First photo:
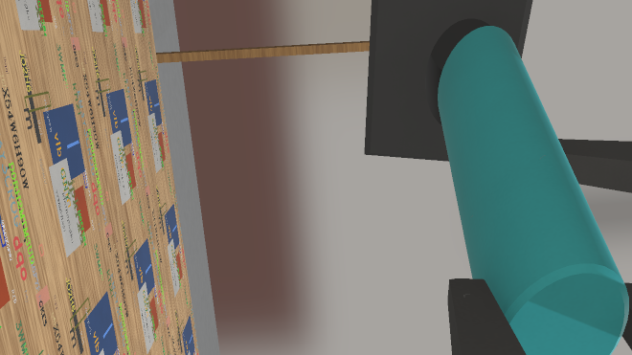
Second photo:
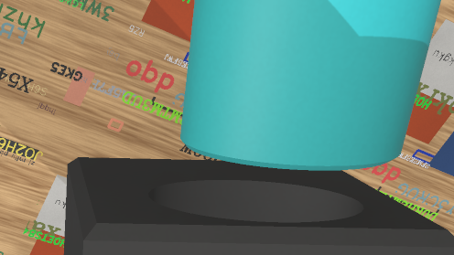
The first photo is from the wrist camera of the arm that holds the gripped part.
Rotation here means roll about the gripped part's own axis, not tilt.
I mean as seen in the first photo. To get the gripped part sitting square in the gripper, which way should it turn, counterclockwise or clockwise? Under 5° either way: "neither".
counterclockwise

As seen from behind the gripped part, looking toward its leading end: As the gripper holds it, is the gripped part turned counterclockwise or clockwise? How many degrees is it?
clockwise, 6°

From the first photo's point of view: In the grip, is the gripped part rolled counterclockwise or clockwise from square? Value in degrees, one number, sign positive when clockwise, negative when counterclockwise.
6

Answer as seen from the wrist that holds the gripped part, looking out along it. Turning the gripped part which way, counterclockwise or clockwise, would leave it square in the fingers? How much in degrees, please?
counterclockwise, 6°
